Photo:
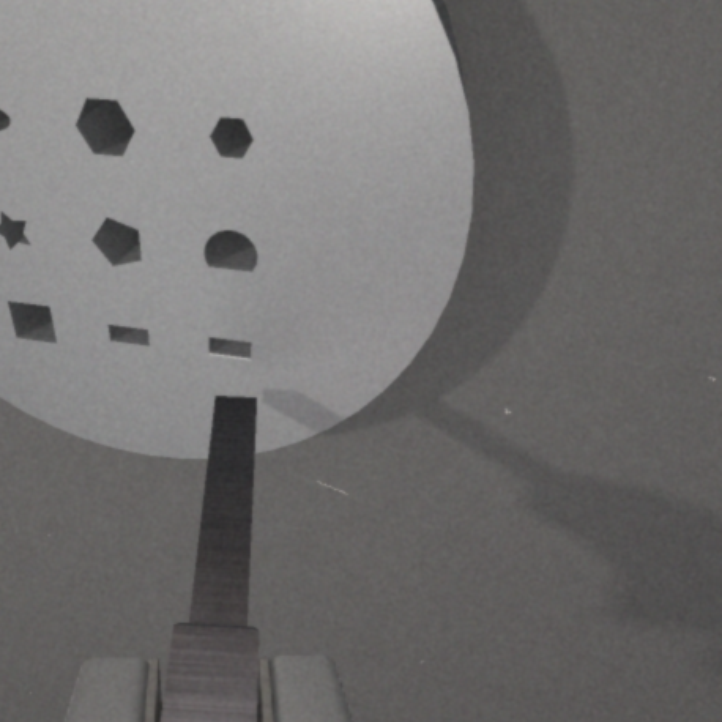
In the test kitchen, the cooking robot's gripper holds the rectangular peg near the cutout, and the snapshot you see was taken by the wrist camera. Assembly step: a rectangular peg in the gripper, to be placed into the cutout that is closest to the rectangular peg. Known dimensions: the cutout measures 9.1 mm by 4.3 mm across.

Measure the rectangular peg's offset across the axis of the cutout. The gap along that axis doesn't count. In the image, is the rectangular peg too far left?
No
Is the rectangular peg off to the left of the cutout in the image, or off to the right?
It's off to the right.
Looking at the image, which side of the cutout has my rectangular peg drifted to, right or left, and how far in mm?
Right, 5.0 mm
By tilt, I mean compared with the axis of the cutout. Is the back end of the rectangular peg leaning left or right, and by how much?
Right, 8.6°
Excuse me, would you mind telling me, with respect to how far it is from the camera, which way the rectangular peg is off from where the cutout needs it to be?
Too far from the camera
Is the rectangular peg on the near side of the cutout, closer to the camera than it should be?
No
